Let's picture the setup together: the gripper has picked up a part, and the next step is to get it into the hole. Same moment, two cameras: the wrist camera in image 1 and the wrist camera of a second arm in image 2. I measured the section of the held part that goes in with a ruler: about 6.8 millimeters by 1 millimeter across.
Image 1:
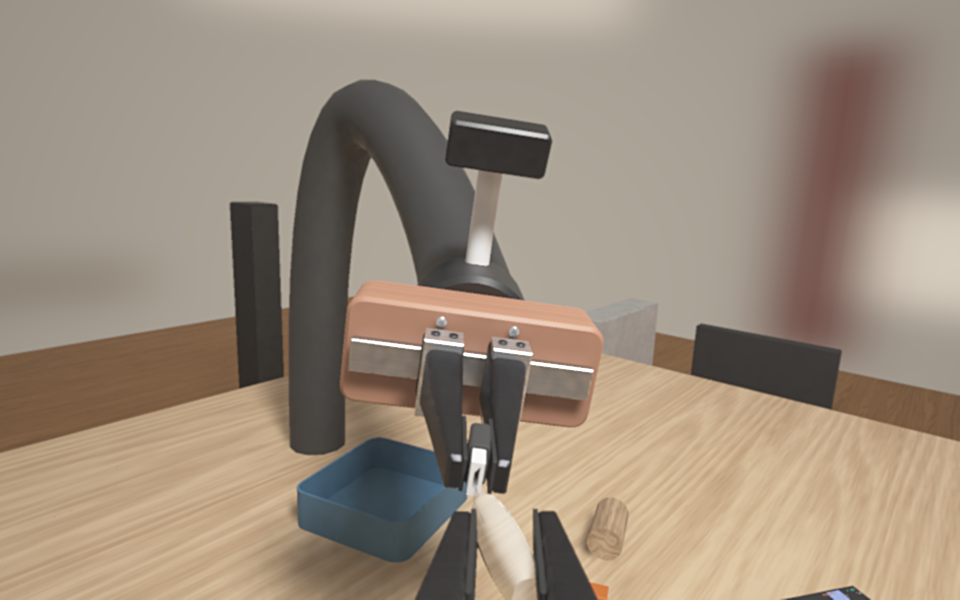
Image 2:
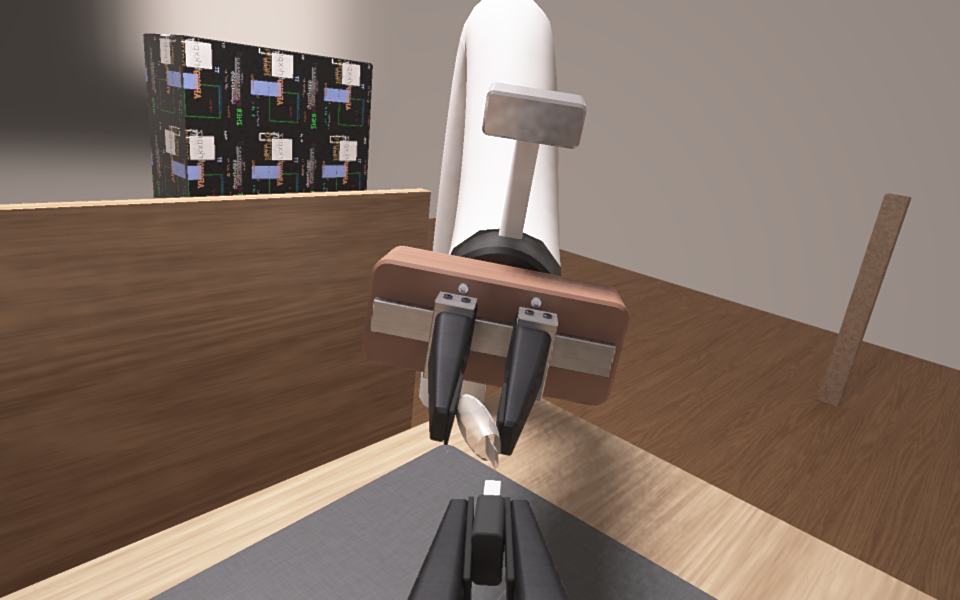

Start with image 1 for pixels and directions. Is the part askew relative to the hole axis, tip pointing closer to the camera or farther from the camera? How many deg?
closer, 4°
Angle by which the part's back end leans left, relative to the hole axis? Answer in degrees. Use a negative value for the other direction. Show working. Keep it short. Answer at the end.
Tip at [475, 492]
30 mm back along its center line: [513, 567]
If it were straight, that would be at [470, 563]
The difference has a component of 43.0 px right
At about 4.18 px/mm, that's 43.0 / 4.18 = 10.3 mm
Its back end leans asin(10.3 / 30) = 20° that way, so its tip points left
Final answer: -20
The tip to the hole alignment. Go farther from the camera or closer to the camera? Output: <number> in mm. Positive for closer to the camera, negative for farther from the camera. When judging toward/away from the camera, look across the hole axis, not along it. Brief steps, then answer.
Image 1: tip at [475, 492], hole at [475, 479]
Image 2: tip at [496, 459], hole at [492, 499]
Let g be the gap along the axis, d the offset away from image 1's camera, and s the offset to the right in image 1
s ≈ 0.1 mm
In image 1 it looks 3.5 mm out along the axis: 0.52 g + 0.85 d = 3.5
In image 2 it looks 11.2 mm out along the axis: 0.57 g - 0.83 d = 11.2
Solving: g = 13.6 mm, d = -4.2 mm
Final answer: -4.2
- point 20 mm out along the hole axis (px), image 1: [473, 518]
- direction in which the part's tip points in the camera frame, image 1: [-0.31, -0.32, 0.90]
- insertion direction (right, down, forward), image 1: [0.03, -0.25, 0.97]
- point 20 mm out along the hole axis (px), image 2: [497, 460]
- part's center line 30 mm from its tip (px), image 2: [470, 416]
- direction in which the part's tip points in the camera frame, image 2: [0.27, 0.23, -0.93]
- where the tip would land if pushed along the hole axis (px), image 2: [493, 485]
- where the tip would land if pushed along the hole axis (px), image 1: [477, 467]
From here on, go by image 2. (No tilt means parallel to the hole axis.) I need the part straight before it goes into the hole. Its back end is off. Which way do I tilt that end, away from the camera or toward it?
Toward the camera.
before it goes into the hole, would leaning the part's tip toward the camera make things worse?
yes
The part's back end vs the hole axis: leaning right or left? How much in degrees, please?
left, 20°
